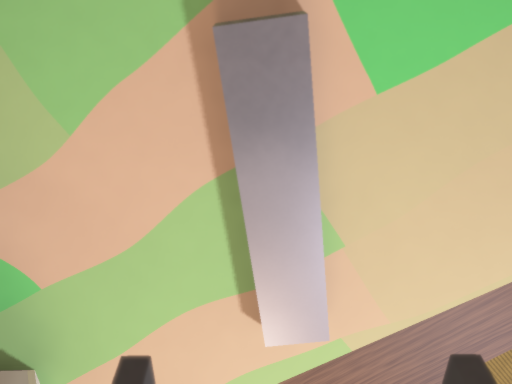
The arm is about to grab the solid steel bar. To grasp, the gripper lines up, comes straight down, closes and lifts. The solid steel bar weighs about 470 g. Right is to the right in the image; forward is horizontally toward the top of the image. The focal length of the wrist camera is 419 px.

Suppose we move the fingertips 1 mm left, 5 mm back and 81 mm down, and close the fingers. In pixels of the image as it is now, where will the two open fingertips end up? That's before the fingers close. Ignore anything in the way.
[197, 215] and [358, 215]

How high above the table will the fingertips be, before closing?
12 mm

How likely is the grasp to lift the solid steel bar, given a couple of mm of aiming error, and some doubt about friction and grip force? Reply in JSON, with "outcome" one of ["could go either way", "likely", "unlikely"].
{"outcome": "could go either way"}

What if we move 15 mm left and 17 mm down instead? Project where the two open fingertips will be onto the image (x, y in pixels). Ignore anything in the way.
[114, 323] and [360, 321]

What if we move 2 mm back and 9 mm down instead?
[165, 349] and [424, 348]
